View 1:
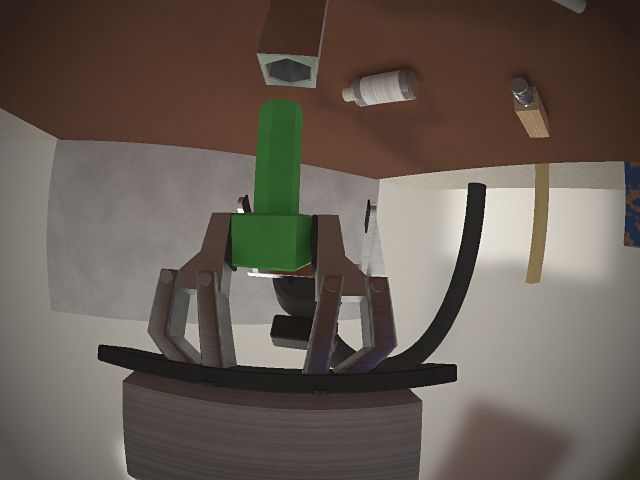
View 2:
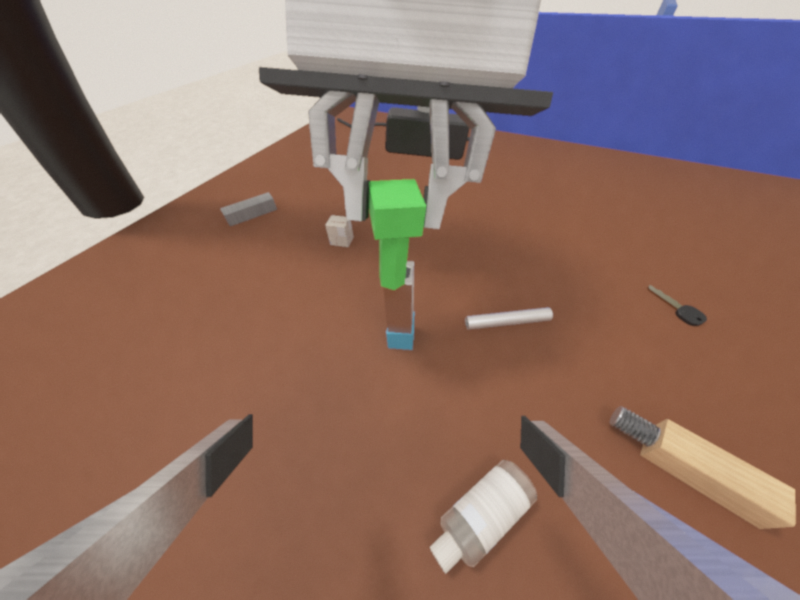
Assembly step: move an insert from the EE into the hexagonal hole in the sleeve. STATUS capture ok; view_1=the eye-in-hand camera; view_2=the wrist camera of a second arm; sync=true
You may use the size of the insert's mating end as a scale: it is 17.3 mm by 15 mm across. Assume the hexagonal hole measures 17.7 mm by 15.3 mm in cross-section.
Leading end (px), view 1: x=281, y=108
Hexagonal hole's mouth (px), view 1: x=288, y=72
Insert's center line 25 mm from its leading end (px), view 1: x=278, y=168
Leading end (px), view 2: x=391, y=280
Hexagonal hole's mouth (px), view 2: x=398, y=271
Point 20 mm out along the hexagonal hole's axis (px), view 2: x=398, y=249
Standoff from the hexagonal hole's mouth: 0.78 cm
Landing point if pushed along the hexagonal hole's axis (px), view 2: x=392, y=288
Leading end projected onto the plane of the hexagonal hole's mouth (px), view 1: x=284, y=91

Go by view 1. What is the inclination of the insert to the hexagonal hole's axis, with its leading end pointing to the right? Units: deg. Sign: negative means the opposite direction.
-4

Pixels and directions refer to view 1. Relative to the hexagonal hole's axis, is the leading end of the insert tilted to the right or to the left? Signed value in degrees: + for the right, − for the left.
-4

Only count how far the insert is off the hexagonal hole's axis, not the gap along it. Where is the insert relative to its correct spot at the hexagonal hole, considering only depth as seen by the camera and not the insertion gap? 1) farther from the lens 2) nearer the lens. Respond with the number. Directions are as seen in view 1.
1

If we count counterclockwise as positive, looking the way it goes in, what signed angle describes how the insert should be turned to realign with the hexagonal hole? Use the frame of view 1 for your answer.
-16°

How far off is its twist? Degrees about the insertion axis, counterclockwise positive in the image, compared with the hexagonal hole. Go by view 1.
+16
